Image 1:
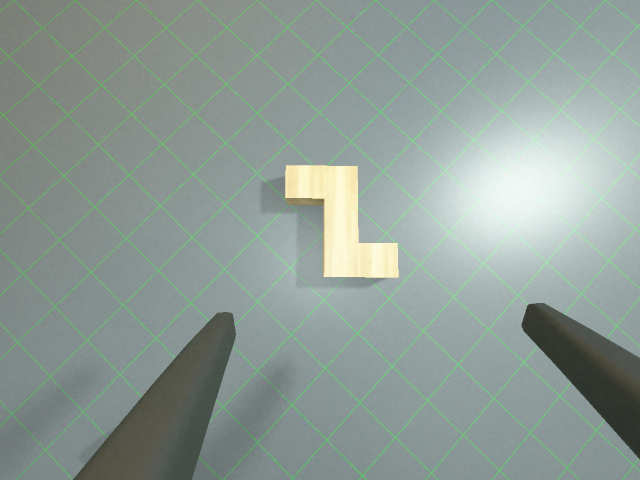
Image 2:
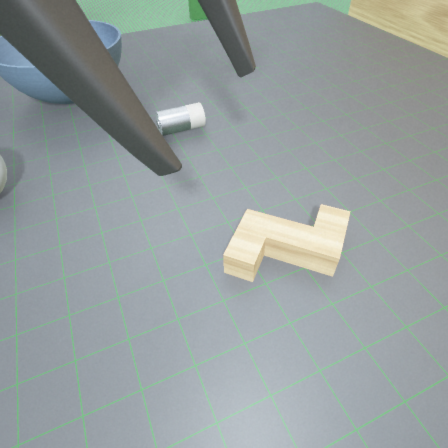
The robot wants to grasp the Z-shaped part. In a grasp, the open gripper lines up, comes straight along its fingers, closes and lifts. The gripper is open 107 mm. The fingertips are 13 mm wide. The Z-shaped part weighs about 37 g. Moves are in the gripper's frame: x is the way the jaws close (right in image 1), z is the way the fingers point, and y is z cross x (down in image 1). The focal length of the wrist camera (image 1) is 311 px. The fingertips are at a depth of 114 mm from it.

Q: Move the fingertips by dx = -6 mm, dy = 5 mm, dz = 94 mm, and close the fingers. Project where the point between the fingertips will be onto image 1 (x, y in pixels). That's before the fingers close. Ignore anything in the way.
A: (341, 233)

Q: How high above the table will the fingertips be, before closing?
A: 25 mm

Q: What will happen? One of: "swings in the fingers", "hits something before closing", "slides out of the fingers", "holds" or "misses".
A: misses

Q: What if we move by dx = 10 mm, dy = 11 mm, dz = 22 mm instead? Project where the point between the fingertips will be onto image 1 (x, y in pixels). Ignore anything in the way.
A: (390, 307)

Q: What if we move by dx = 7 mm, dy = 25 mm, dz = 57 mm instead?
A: (368, 290)

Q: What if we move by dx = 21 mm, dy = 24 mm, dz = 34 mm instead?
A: (404, 312)

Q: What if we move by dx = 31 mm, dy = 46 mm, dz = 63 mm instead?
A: (403, 313)
